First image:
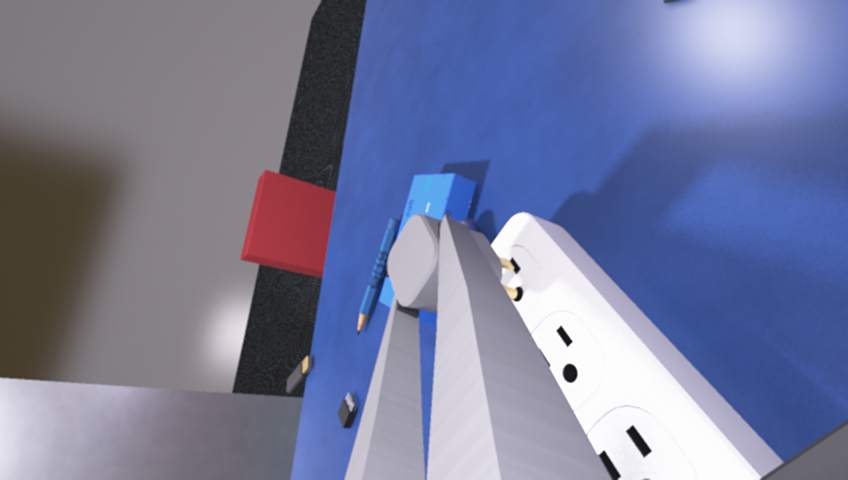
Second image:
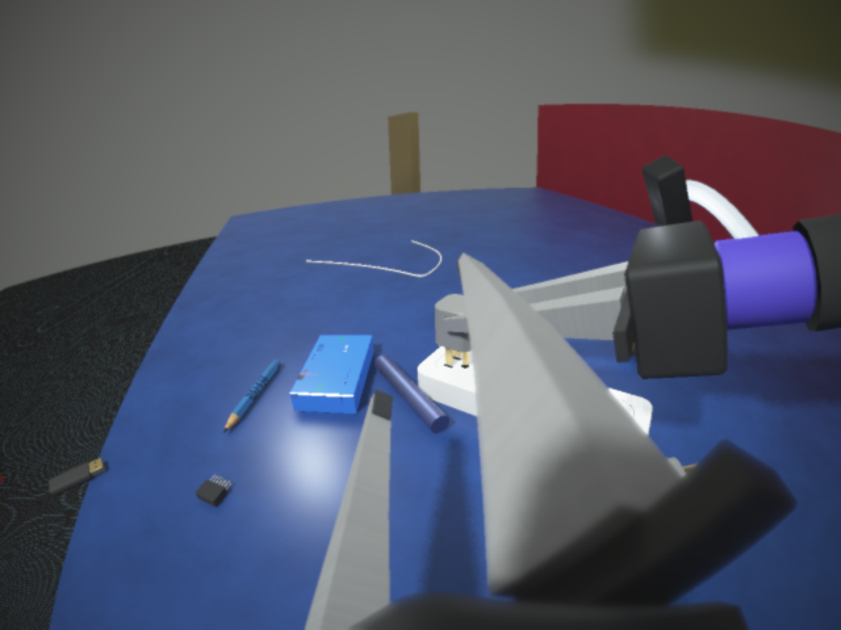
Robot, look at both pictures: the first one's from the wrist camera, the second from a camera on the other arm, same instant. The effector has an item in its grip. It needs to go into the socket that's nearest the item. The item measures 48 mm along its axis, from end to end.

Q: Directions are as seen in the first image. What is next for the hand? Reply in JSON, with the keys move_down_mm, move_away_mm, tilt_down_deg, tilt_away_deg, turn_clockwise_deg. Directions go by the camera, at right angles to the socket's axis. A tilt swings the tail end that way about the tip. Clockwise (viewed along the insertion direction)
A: {"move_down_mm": -0.2, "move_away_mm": 0.3, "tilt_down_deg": 0, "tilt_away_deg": 0, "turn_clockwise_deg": 0}
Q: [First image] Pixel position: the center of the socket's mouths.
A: x=511, y=284
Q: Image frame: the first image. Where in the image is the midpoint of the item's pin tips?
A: x=507, y=284
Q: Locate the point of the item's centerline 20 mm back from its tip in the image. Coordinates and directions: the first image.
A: x=470, y=274
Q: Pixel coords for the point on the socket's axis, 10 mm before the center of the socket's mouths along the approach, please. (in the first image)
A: x=493, y=279
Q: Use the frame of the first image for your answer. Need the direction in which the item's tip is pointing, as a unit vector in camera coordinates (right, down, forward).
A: [0.83, 0.25, 0.50]
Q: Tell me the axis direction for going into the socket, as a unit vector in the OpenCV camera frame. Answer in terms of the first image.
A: [0.83, 0.25, 0.50]
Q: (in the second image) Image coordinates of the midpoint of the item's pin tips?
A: x=458, y=361
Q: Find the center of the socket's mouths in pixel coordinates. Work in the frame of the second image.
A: x=458, y=363
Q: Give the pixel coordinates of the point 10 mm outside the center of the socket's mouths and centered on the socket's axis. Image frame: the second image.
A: x=458, y=352
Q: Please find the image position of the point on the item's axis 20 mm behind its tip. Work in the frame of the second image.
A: x=459, y=338
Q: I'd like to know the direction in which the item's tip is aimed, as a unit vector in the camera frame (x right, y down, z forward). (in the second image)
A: [0.04, 0.89, 0.45]
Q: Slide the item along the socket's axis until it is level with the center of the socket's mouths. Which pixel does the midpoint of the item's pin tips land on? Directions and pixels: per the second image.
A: x=458, y=364
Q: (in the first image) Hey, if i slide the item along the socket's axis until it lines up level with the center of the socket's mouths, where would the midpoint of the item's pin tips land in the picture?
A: x=511, y=285
